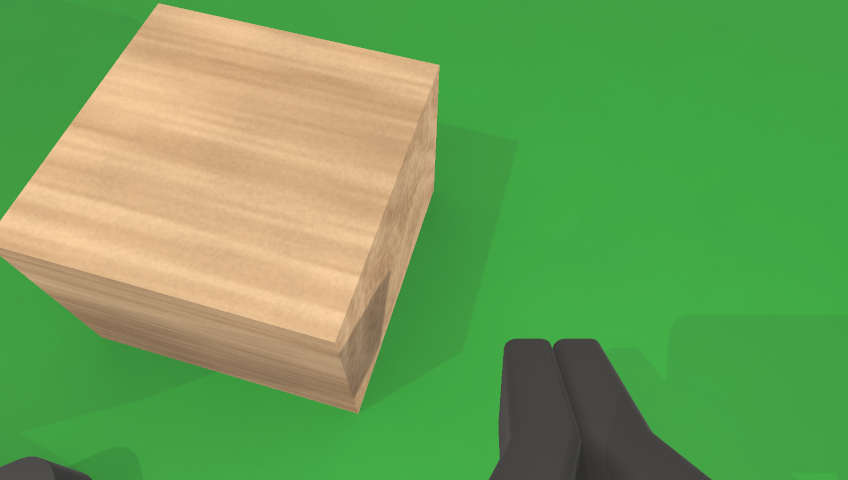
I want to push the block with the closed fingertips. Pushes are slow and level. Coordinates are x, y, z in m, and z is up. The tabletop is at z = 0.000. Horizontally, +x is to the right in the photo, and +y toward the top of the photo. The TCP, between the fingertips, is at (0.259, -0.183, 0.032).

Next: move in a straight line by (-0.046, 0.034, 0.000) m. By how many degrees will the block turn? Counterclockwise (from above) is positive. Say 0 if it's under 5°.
0
